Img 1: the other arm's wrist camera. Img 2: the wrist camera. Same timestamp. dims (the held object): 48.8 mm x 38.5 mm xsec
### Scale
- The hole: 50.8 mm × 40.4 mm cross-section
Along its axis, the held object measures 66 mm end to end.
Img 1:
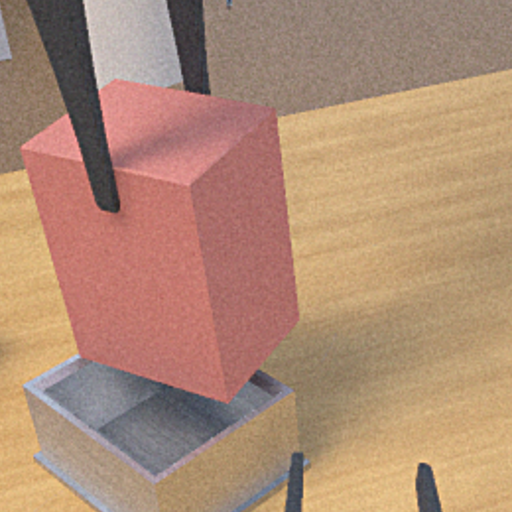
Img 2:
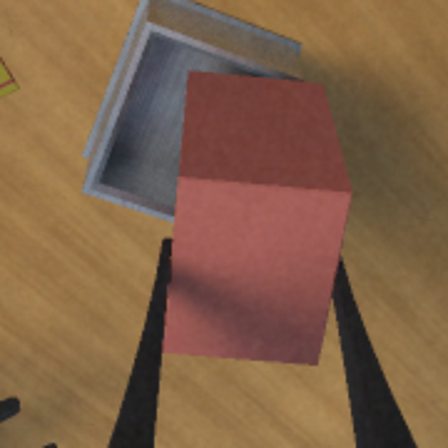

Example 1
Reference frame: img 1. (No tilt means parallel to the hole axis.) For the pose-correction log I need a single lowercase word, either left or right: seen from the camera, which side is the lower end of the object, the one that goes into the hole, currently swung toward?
right

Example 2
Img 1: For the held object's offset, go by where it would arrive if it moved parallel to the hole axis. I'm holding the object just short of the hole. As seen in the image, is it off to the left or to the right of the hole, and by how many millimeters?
To the right, 11.6 mm

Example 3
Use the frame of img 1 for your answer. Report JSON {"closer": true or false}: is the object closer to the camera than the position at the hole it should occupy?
{"closer": false}

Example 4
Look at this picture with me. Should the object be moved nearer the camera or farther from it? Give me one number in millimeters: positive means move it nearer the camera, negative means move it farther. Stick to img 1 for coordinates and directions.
+12.2 mm

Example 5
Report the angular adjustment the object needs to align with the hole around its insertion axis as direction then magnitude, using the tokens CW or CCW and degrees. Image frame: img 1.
CW 16

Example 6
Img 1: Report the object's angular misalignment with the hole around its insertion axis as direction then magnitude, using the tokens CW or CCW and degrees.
CCW 16
